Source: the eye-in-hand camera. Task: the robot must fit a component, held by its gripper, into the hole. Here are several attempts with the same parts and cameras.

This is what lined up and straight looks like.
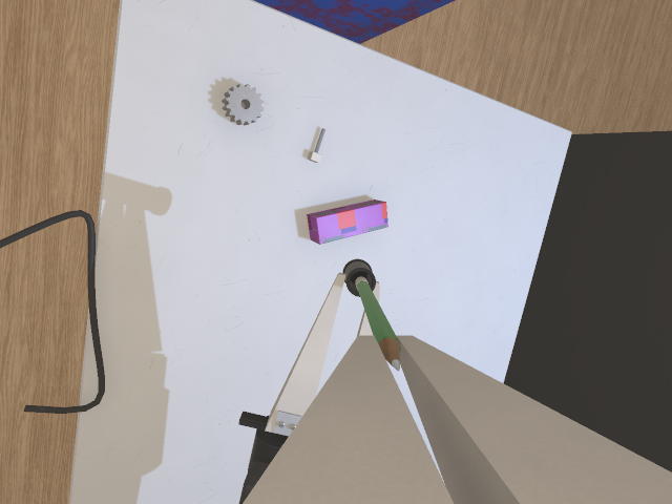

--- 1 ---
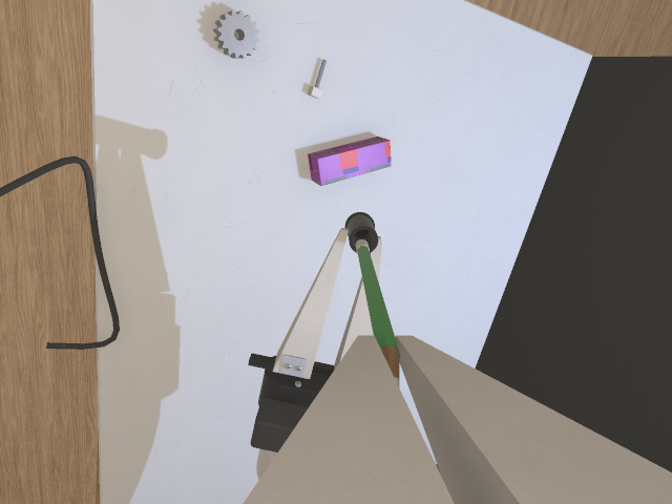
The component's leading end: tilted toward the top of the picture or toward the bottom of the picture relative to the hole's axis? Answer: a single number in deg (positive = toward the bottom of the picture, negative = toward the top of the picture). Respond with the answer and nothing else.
0

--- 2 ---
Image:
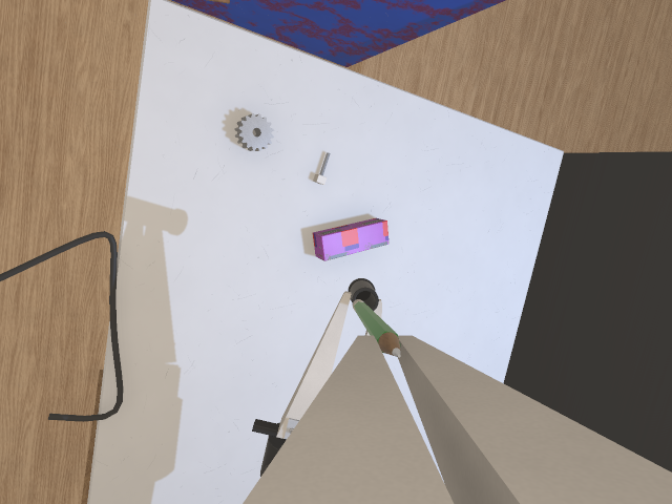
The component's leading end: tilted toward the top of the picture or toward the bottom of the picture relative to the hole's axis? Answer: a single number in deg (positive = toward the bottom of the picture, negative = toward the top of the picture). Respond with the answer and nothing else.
6

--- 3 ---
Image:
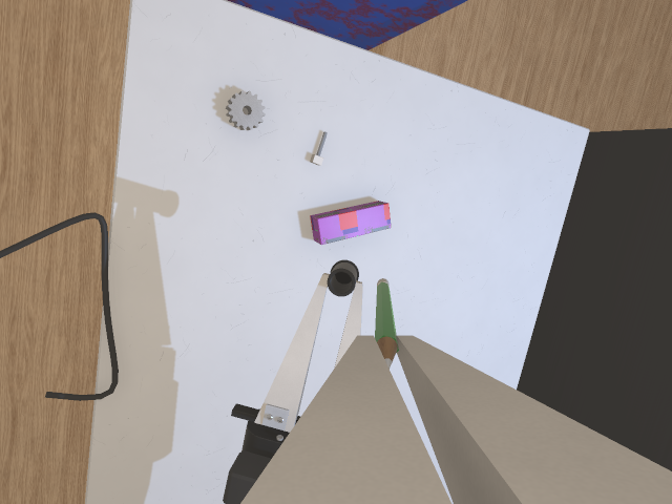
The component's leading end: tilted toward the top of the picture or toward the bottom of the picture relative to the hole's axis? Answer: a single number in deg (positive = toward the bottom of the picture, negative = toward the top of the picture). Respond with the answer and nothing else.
1

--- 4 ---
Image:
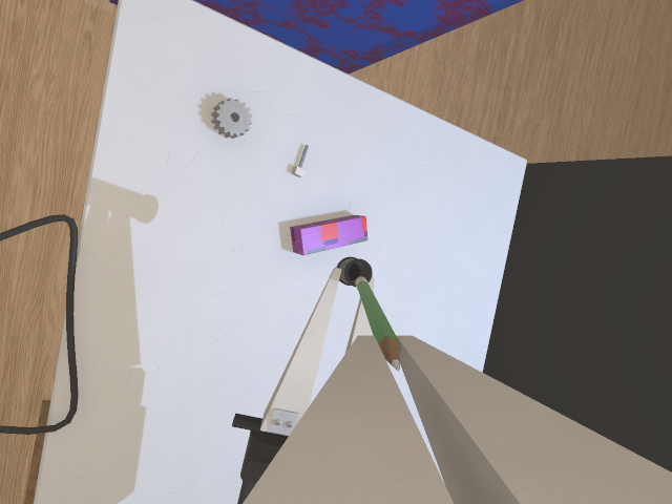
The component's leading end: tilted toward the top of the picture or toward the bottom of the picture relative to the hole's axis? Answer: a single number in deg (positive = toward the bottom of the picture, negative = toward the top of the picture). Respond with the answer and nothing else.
-5

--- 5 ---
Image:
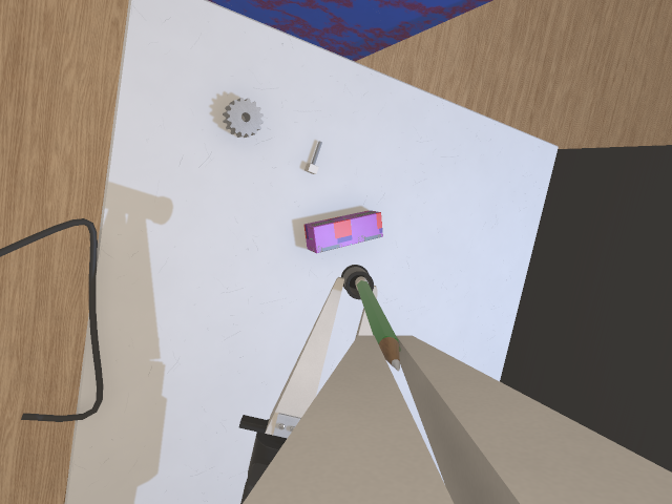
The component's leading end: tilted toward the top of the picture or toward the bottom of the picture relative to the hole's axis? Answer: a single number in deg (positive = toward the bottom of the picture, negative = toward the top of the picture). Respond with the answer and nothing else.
-2

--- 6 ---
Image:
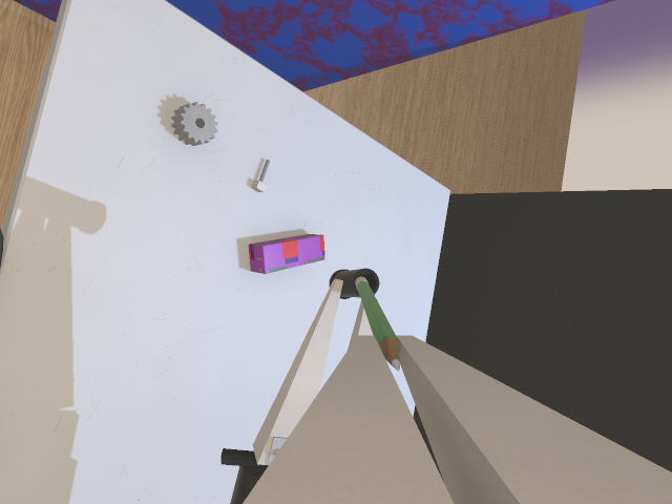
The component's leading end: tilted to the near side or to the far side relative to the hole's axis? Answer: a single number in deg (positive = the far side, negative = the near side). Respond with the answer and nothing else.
21

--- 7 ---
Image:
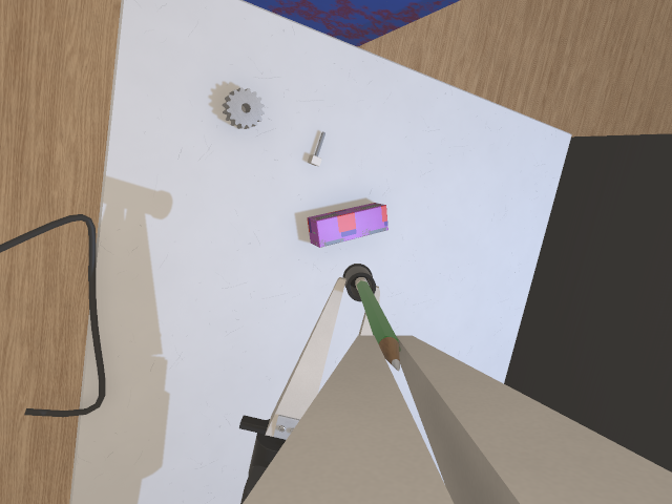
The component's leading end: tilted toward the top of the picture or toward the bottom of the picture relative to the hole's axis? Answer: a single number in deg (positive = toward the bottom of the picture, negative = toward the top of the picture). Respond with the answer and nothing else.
0
